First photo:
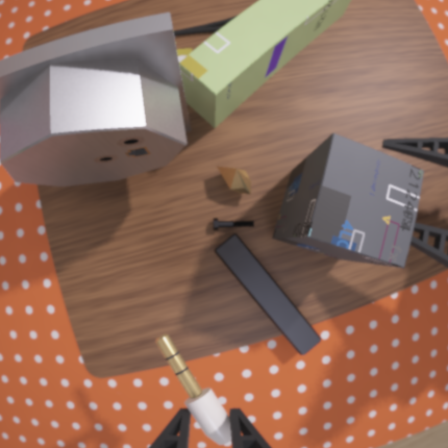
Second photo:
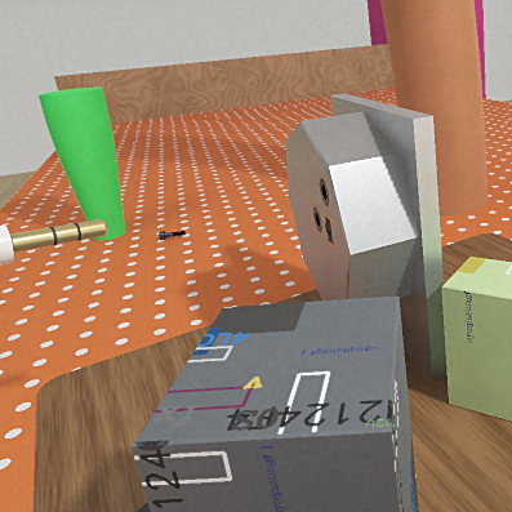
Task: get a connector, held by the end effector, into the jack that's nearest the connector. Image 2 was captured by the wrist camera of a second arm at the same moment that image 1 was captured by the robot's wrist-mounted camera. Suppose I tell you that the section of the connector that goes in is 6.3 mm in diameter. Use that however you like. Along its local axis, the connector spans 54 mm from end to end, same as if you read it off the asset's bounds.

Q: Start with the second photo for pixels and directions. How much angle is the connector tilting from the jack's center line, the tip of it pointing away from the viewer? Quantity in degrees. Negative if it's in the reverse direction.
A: 22
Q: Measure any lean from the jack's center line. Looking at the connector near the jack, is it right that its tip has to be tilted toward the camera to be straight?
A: Yes
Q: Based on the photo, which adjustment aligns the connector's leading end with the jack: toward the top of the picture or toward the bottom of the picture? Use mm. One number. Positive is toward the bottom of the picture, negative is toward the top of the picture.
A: 4.1
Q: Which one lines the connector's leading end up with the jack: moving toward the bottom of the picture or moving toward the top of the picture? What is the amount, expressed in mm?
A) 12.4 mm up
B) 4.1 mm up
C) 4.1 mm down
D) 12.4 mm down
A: C
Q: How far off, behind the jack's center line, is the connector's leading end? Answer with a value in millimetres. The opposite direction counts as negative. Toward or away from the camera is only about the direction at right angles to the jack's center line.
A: -1.3
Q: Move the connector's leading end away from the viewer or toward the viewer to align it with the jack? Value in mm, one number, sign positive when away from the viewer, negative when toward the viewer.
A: 1.3
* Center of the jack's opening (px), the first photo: [131, 141]
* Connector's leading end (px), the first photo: [160, 336]
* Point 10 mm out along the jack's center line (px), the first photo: [133, 163]
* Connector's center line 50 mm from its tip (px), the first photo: [221, 431]
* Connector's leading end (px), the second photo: [105, 227]
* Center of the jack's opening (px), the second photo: [324, 192]
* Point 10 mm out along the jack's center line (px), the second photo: [302, 196]
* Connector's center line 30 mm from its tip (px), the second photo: [7, 244]
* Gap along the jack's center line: 84.7 mm
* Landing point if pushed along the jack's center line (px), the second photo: [323, 183]
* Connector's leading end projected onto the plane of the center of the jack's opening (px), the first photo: [129, 138]
